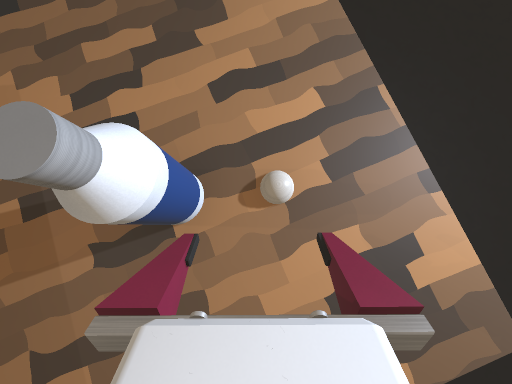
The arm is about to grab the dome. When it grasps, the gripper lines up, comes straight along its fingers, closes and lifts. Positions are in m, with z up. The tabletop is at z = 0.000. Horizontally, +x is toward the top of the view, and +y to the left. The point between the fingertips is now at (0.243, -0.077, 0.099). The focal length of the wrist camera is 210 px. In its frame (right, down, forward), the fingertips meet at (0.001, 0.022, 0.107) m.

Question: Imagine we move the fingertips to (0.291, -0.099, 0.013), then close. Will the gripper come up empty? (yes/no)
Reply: yes

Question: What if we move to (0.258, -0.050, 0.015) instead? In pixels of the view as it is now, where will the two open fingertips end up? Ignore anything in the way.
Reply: (195, 215) and (260, 215)

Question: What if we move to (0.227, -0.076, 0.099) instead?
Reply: (195, 269) and (315, 268)

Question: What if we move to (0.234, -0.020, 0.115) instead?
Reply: (56, 260) and (195, 259)

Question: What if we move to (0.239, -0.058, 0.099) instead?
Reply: (161, 244) and (279, 243)
